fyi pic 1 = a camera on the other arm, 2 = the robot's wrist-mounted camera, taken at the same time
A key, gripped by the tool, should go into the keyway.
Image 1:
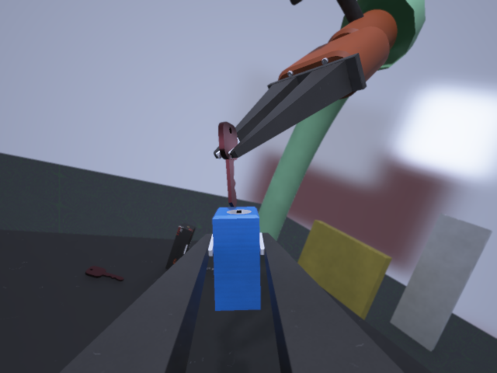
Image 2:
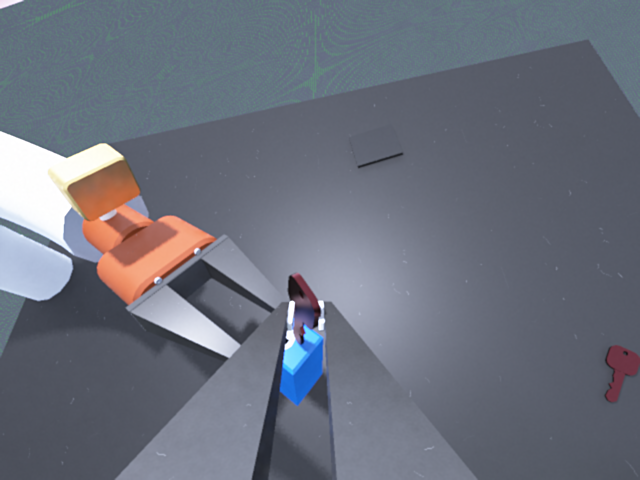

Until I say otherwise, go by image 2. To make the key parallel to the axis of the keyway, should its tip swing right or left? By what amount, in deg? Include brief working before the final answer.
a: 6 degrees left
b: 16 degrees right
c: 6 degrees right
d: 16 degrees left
Tip at [298, 340]
50 mm back along its center line: [304, 290]
If it were straight, that would be at [293, 288]
The difference has a component of 11.2 px right
At about 2.33 px/mm, that's 11.2 / 2.33 = 4.8 mm
Its rear end leans asin(4.8 / 50) = 6° that way, so its tip points left
So: c
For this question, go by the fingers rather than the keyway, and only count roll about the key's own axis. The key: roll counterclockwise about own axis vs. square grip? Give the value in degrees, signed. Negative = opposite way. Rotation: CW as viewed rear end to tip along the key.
32
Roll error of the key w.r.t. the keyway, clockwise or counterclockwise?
Clockwise
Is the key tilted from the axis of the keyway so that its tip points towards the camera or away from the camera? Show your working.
If it were straight, the key would be seen about 26° from end-on
It's seen about 25° from end-on
Its rear end leans 26 - 25 = 1° towards the camera, so its tip points away from the camera
So: Away
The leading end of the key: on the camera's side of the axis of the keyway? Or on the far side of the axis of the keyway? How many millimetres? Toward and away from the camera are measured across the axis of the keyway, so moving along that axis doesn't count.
Camera's side, 4.1 mm
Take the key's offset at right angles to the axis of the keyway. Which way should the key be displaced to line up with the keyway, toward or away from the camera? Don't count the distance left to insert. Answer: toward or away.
away
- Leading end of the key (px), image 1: [233, 206]
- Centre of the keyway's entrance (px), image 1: [239, 211]
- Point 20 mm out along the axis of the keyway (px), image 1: [238, 178]
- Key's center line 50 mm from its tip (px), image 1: [227, 127]
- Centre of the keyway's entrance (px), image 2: [281, 337]
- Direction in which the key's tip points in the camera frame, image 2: [-0.11, 0.66, 0.74]
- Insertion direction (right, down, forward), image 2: [-0.01, 0.68, 0.74]
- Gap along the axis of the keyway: 1.6 mm
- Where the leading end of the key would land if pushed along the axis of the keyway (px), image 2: [298, 341]
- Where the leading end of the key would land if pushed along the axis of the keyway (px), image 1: [233, 209]
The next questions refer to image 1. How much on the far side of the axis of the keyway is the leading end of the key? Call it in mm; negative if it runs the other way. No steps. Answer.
8.9
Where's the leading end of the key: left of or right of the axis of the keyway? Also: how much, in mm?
Left, 3.5 mm
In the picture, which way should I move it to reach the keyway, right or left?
right
